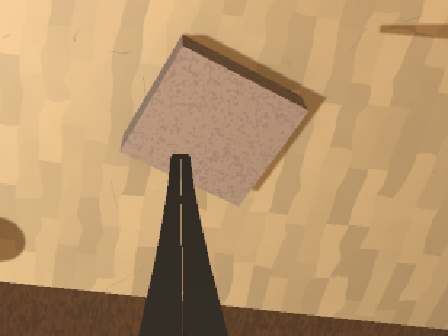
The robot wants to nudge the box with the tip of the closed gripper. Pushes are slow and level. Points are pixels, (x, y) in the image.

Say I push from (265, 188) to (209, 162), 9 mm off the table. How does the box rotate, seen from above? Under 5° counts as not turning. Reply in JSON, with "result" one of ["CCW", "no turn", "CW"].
{"result": "CW"}

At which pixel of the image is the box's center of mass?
(211, 123)
